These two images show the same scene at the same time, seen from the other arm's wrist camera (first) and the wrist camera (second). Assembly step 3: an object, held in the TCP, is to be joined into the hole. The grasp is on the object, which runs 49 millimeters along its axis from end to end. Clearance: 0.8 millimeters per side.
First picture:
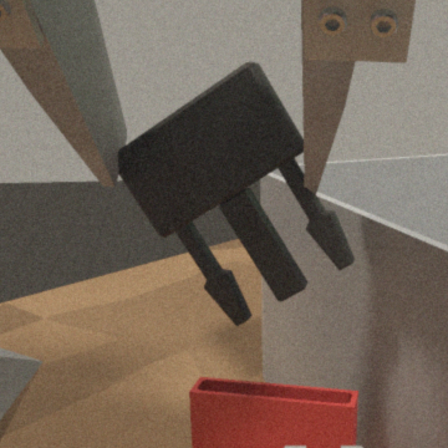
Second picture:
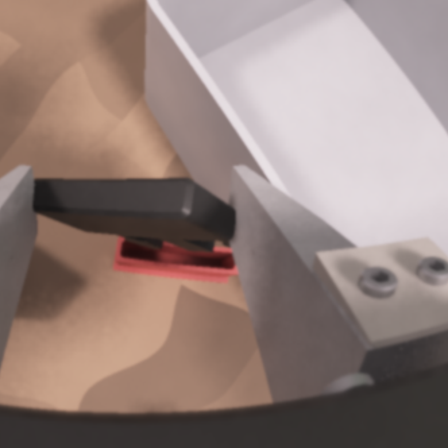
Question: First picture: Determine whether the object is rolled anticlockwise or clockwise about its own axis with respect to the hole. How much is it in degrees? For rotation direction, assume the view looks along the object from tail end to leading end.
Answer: 2 degrees clockwise
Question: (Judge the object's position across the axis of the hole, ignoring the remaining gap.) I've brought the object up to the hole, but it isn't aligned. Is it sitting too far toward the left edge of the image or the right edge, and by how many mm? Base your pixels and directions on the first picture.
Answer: The right edge, 4.8 mm
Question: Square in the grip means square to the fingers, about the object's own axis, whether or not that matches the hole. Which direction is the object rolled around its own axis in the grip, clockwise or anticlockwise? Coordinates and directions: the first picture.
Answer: Clockwise
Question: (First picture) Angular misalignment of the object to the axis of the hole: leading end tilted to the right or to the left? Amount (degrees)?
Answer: 32 degrees right
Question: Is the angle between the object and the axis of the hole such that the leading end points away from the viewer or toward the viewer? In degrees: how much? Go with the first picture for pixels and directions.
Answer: 10 degrees toward
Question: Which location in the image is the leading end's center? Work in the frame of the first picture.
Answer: [294, 293]
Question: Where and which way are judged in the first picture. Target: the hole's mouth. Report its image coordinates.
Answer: [274, 391]
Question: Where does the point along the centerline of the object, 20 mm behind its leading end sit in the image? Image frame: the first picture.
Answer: [249, 220]
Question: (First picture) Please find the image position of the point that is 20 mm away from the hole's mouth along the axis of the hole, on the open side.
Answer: [273, 316]
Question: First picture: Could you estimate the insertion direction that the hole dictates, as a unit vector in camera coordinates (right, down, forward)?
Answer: [-0.02, 0.93, 0.36]
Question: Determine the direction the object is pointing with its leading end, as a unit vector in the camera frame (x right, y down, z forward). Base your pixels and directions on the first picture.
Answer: [0.51, 0.84, 0.19]
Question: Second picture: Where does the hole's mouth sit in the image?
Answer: [178, 255]
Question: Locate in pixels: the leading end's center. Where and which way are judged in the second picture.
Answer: [203, 244]
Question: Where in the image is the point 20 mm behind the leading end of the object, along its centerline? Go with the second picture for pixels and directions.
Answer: [168, 229]
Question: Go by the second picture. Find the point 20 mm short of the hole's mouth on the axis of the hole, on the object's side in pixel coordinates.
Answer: [184, 250]
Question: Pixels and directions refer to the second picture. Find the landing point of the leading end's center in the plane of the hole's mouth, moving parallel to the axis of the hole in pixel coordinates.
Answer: [193, 252]
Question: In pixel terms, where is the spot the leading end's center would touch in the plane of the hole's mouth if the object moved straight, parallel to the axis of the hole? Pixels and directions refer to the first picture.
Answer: [293, 390]
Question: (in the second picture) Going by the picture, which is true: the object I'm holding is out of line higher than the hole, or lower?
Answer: higher
